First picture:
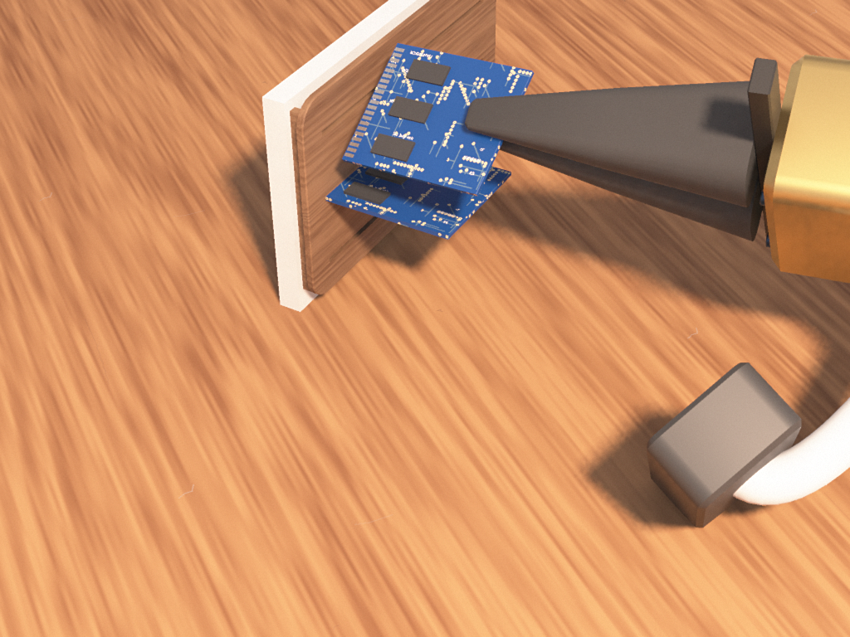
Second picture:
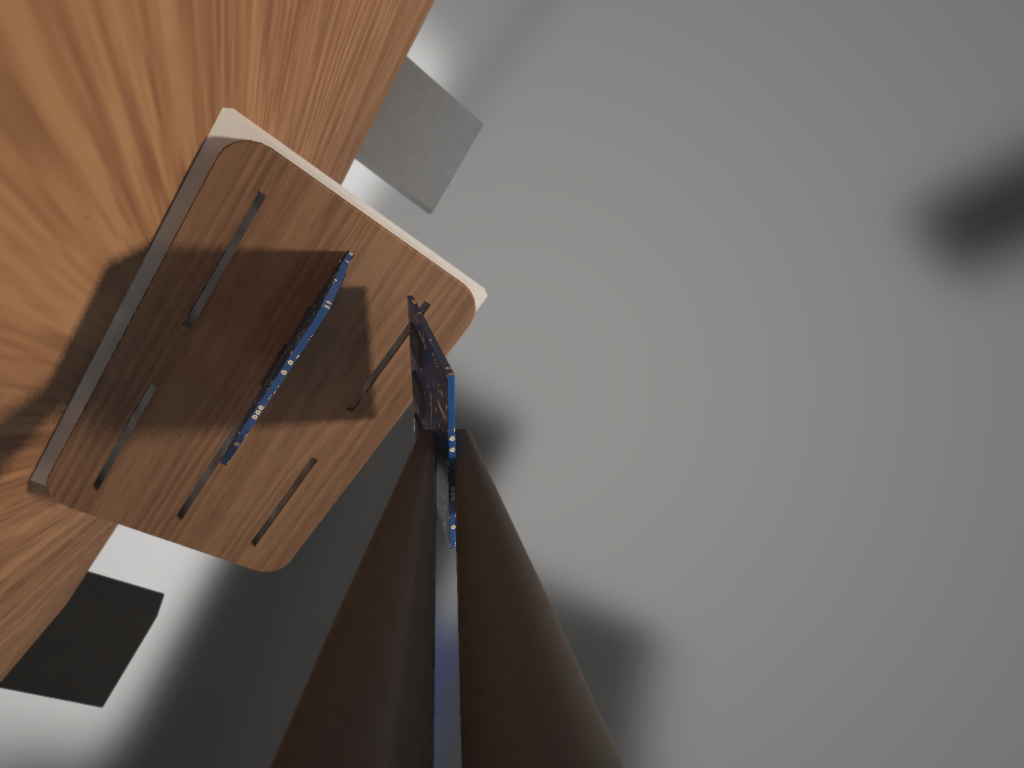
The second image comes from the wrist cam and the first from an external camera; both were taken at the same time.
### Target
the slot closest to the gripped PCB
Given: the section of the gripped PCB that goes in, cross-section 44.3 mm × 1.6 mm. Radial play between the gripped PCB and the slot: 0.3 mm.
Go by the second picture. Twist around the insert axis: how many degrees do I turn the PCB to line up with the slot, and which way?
36°, clockwise

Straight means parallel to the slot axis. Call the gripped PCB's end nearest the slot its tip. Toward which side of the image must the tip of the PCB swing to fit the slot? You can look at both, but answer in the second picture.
Right

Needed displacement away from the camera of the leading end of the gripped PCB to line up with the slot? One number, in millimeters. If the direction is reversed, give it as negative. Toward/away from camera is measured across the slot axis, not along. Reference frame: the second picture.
1.7

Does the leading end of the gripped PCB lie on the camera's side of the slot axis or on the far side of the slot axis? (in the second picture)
Camera's side

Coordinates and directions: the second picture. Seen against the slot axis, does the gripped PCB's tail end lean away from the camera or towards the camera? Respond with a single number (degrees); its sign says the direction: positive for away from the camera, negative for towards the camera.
-1
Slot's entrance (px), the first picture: (358, 104)
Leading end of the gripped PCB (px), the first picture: (370, 101)
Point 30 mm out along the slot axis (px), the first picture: (435, 126)
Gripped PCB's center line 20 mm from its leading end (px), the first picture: (419, 113)
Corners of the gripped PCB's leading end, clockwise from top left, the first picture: (396, 43), (398, 46), (344, 160), (341, 158)
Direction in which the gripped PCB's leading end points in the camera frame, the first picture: [-0.81, -0.26, 0.53]
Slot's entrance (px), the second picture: (386, 358)
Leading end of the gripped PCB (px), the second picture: (413, 367)
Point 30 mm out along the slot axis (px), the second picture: (382, 406)
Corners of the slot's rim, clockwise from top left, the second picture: (424, 300), (430, 304), (352, 412), (346, 409)
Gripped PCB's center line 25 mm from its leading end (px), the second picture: (428, 406)
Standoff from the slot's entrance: 8.6 mm
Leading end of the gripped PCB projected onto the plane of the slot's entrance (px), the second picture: (413, 355)
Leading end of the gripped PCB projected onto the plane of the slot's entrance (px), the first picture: (348, 95)
